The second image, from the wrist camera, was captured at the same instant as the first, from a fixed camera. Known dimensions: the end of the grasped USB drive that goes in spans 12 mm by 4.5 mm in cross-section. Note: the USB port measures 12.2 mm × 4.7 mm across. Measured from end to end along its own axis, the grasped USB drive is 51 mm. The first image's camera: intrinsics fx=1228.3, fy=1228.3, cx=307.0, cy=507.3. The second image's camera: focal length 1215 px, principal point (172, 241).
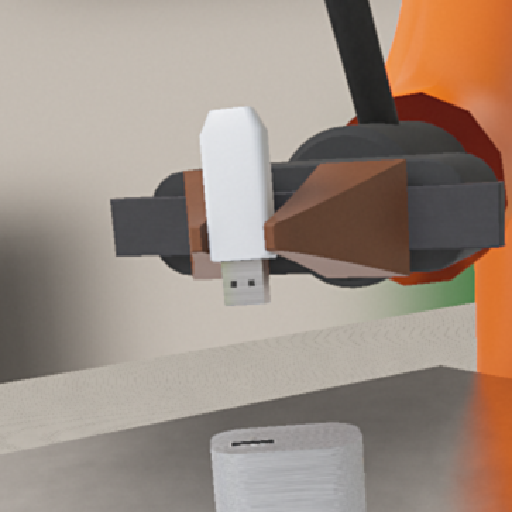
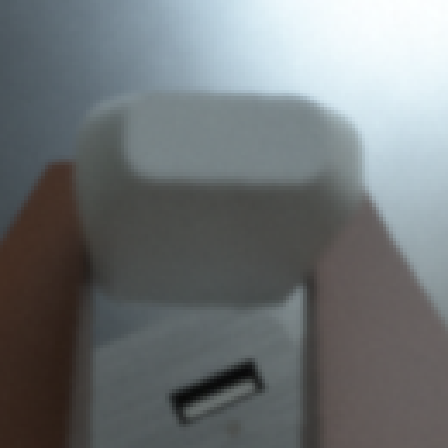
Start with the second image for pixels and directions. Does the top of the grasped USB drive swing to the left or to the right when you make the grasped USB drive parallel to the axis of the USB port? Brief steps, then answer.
Lower end at (190, 285)
50 mm back along its center line: (226, 139)
If it were straight, that would be at (189, 74)
The difference has a component of 35.9 px to the right
At about 17.06 px/mm, that's 35.9 / 17.06 = 2.1 mm
Its top leans asin(2.1 / 50) = 2° that way, so its lower end points to the left
So: Left

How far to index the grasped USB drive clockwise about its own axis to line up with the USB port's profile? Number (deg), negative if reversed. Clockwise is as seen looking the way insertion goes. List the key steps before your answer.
Across its lower end, its midline runs from (129, 283) to (251, 287)
Matched to the USB port, that would run from (134, 309) to (246, 262)
So it's rolled about 25° clockwise
So: -25

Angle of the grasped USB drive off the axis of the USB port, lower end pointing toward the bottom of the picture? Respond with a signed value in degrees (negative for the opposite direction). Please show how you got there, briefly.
Lower end at (190, 285)
50 mm back along its center line: (226, 139)
If it were straight, that would be at (189, 74)
The difference has a component of 63.5 px toward the bottom of the picture
At about 15.81 px/mm, that's 63.5 / 15.81 = 4.0 mm
Its top leans asin(4.0 / 50) = 5° that way, so its lower end points toward the top of the picture
So: -5

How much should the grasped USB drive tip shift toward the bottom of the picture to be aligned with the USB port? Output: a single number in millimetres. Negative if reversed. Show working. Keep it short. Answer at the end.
Lower end at (190, 285), USB port at (217, 392)
Gap along the axis ≈ 39.8 mm
Pushed straight in, it lands at (191, 362)
Its miss has a component of 30.1 px toward the top of the picture
Scale that way ≈ 7.65 px/mm
Offset = 30.1 / 7.65 = 3.9 mm
So: 3.9
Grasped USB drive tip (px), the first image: (247, 304)
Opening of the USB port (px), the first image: (252, 443)
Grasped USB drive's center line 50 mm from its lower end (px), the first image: (231, 111)
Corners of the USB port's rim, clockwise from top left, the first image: (231, 442), (273, 439), (274, 443), (231, 446)
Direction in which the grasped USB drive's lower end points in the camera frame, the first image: [0.07, 0.97, 0.21]
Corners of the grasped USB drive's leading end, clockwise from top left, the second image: (130, 261), (251, 265), (251, 310), (129, 306)
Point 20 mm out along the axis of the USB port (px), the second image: (220, 363)
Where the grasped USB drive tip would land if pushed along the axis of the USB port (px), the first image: (258, 446)

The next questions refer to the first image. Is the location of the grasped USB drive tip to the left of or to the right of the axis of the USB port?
Right

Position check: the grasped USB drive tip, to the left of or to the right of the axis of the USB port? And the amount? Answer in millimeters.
Right, 1.5 mm
